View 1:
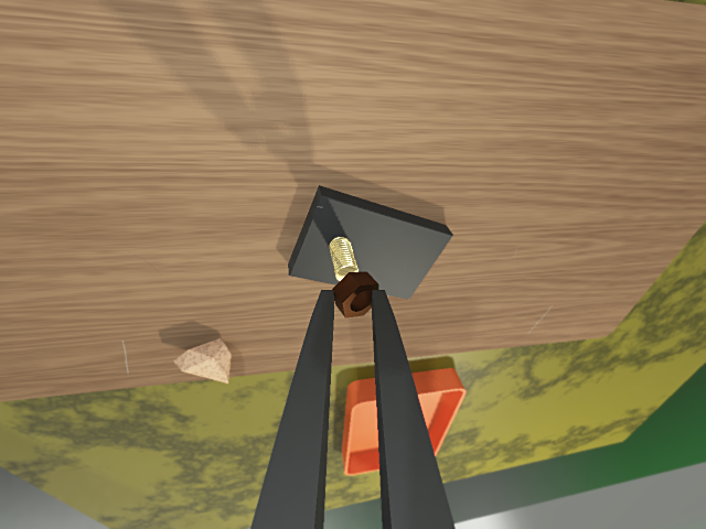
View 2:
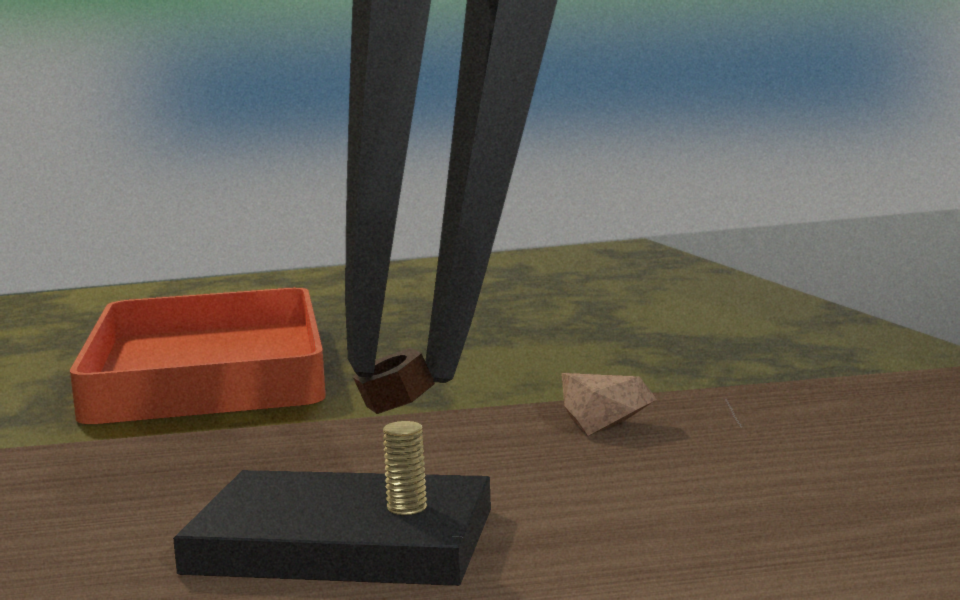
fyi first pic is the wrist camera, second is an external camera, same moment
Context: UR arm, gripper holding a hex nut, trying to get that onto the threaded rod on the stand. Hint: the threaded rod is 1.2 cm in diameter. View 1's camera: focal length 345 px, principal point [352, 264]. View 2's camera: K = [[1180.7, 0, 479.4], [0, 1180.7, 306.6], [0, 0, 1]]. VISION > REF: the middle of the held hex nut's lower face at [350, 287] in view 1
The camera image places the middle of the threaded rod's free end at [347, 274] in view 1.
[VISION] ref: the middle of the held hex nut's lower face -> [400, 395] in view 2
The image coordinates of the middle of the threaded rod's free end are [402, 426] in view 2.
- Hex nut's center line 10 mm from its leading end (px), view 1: [361, 301]
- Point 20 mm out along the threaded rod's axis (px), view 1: [354, 302]
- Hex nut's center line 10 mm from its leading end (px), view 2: [387, 365]
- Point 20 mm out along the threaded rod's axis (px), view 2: [398, 361]
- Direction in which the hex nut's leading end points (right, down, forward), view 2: [0.38, 0.89, 0.25]
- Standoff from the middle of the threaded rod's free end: 9 mm
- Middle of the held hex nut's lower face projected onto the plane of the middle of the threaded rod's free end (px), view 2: [402, 426]
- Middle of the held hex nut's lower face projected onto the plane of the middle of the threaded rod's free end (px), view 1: [347, 275]
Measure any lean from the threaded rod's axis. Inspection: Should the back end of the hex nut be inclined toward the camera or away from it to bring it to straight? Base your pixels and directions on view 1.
The back end should be inclined 6.2° toward the camera.
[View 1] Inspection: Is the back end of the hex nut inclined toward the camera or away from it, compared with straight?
The back end is inclined 6.2° away from the camera.
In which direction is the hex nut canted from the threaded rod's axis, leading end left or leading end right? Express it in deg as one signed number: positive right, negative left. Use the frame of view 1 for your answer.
-19.2
